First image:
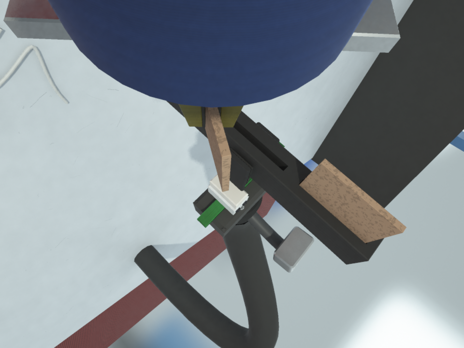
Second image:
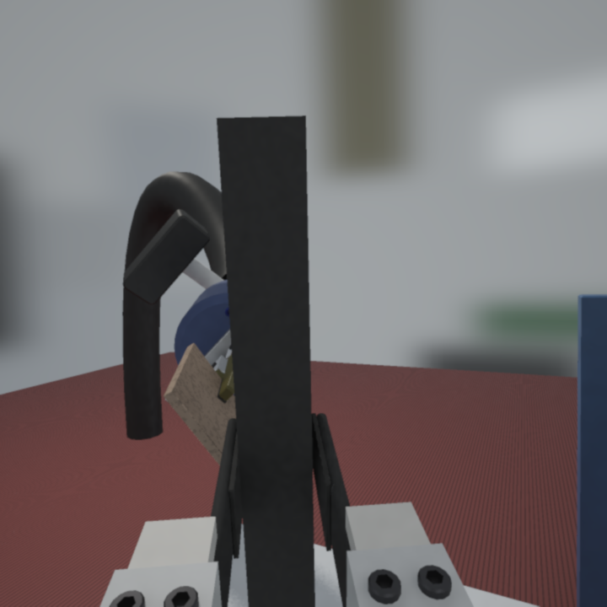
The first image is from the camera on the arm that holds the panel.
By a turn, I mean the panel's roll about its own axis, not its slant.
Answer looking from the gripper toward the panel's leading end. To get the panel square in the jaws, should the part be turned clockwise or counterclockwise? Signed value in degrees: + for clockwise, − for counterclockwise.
14
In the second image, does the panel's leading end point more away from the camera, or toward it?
Toward
